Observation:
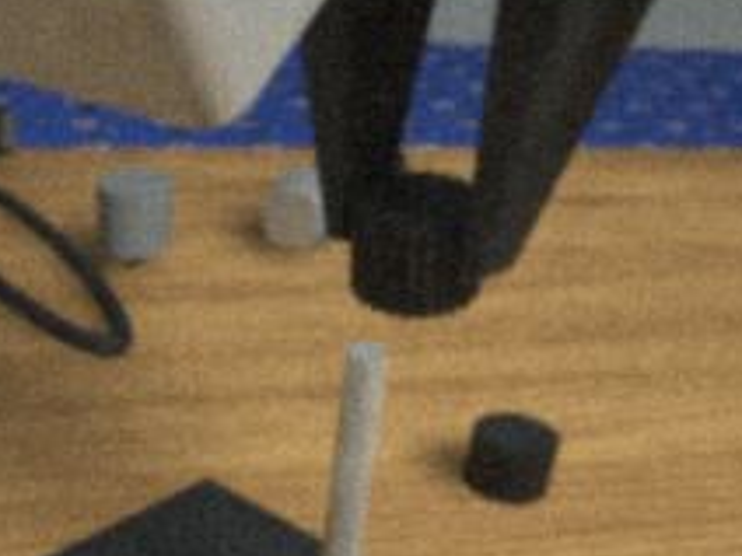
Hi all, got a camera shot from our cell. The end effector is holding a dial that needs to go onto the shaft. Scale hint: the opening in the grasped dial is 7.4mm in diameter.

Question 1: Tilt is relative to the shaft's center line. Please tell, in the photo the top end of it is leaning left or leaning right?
left
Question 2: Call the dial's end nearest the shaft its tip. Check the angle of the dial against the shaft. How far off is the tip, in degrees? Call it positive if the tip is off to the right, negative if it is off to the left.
+4°
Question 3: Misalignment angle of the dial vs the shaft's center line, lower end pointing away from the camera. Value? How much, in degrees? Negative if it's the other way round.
9
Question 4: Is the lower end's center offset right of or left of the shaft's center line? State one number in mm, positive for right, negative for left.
6.1
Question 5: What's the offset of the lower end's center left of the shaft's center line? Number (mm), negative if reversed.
-6.1
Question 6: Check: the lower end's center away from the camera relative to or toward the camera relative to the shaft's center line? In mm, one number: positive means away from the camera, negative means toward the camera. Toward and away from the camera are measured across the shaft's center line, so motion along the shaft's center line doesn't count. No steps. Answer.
10.7
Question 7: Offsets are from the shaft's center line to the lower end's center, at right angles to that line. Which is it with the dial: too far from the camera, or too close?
Too far from the camera, 10.7 mm.
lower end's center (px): (414, 285)
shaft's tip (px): (367, 352)
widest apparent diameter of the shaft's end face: 42 px
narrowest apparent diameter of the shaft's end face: 18 px
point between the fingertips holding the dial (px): (417, 254)
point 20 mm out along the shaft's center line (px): (383, 235)
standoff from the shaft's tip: 8.5 mm
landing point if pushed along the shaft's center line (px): (407, 331)
